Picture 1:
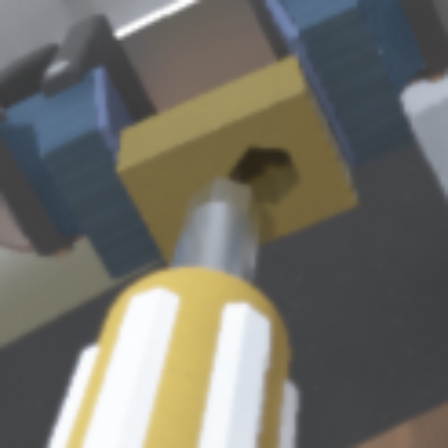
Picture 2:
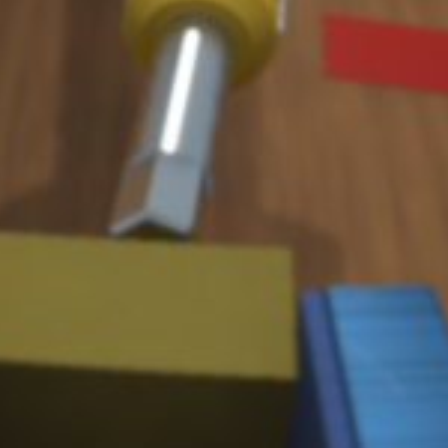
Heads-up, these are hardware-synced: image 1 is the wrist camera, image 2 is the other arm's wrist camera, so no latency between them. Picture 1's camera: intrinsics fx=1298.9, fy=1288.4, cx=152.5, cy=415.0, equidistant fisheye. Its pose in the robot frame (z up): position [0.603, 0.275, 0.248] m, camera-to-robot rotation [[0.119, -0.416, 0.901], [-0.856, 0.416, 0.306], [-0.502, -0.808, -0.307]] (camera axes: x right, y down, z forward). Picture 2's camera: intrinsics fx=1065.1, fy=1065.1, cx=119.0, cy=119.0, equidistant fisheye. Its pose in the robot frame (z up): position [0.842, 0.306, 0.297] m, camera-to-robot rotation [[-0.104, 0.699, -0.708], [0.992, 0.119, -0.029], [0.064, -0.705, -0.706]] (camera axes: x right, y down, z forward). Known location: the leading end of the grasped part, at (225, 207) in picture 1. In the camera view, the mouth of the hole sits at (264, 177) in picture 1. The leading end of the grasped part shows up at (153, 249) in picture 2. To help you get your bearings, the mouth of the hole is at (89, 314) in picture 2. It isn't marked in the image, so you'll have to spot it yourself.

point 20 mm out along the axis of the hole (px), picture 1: (272, 238)
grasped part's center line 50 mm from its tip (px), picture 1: (185, 396)
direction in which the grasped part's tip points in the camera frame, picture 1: [0.13, -0.53, 0.84]
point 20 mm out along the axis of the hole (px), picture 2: (109, 190)
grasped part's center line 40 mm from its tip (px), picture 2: (198, 35)
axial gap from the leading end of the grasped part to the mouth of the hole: 8.4 mm
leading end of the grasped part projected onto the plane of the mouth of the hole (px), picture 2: (147, 306)
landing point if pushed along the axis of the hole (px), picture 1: (224, 183)

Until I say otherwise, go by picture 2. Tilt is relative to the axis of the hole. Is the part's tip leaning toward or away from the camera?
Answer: It's leaning away from the camera.

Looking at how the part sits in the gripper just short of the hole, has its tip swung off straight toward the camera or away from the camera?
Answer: Its tip has swung 5° away from the camera.

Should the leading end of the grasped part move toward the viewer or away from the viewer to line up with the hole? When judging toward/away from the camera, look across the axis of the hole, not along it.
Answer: away

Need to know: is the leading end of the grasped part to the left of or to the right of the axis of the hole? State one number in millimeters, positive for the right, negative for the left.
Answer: +5.4

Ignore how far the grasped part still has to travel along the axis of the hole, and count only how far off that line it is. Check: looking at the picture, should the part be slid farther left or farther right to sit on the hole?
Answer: Farther left

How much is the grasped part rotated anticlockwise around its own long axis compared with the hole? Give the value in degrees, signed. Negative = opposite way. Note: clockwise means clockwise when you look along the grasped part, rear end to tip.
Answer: -11
